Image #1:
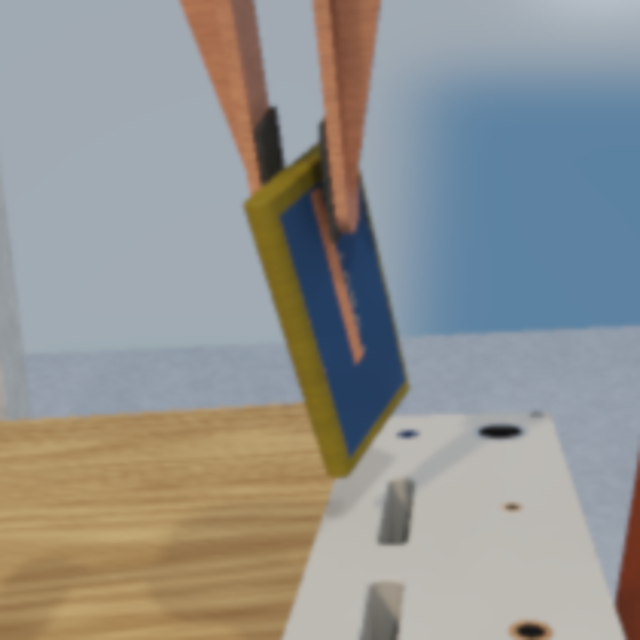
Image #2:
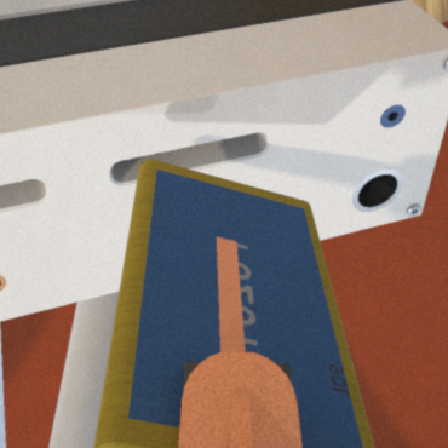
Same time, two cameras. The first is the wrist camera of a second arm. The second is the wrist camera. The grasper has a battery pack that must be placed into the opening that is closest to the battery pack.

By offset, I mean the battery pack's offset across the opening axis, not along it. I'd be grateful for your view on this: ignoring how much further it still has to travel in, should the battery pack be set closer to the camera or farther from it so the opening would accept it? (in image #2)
farther

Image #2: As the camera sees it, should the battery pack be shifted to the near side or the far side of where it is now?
the far side

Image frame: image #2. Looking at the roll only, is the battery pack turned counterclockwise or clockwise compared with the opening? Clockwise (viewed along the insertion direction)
clockwise

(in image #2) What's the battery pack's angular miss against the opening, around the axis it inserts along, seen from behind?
22 degrees clockwise

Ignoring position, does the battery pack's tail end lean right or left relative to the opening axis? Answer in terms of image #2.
left

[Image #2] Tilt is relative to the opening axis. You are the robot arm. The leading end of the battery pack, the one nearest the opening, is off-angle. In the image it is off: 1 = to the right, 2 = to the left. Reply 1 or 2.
1

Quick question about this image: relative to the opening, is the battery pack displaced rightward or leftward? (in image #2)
It's displaced rightward.

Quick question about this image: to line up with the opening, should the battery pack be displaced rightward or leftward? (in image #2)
It should be displaced leftward.

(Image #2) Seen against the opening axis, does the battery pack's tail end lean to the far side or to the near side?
near side

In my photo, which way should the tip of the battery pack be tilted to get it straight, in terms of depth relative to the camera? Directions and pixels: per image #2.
Toward the camera

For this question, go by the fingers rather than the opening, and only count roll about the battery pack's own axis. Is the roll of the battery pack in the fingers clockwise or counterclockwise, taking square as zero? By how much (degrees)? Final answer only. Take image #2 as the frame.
clockwise, 17°
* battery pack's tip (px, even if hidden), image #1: (370, 430)
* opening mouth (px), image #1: (397, 508)
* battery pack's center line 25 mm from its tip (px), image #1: (352, 361)
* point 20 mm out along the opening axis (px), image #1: (394, 449)
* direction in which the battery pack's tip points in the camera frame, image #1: [0.26, 0.78, 0.57]
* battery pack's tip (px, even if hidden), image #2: (226, 190)
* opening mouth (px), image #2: (192, 158)
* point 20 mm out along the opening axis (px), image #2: (209, 199)
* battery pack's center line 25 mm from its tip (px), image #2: (230, 248)
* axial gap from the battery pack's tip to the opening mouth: 25.4 mm
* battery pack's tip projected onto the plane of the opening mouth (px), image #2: (202, 138)
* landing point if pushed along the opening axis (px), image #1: (375, 504)

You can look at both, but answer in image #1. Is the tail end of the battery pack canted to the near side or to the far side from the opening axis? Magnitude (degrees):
near side, 14°

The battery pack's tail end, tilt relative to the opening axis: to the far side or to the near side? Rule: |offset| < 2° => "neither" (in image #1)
near side
